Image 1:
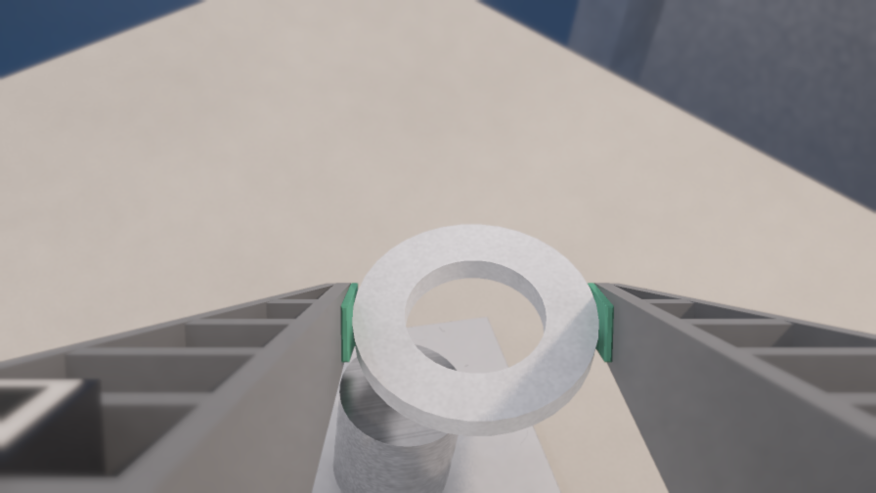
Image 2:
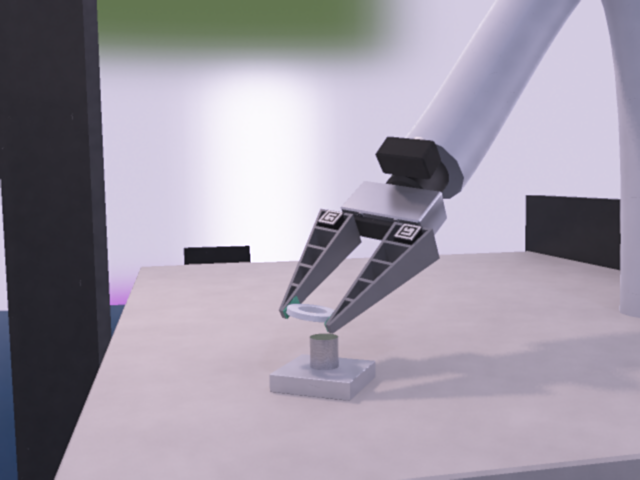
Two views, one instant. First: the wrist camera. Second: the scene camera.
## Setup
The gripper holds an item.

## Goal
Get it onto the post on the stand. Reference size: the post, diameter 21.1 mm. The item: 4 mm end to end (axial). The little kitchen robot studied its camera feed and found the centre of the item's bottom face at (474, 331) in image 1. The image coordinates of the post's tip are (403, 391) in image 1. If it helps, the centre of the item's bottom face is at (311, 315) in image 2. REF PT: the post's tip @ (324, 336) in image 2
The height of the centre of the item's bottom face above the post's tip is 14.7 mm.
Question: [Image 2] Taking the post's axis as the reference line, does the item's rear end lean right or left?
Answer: Right
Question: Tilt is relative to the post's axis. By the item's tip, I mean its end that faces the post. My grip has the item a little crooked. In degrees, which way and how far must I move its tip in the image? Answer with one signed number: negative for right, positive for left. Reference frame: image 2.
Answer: -8.3°
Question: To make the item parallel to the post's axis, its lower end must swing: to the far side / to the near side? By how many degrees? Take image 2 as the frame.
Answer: 1.2 degrees to the near side
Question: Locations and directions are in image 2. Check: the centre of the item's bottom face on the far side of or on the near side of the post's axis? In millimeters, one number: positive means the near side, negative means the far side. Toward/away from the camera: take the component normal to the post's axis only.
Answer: -4.6
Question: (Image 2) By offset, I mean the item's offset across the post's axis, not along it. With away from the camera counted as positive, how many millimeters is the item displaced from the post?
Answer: 4.6 mm
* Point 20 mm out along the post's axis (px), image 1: (416, 311)
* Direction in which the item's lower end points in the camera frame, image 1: [0.00, 0.67, 0.75]
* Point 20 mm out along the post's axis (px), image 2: (323, 309)
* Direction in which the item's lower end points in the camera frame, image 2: [-0.13, 0.99, 0.11]
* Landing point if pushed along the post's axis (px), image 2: (312, 335)
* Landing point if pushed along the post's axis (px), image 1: (460, 388)
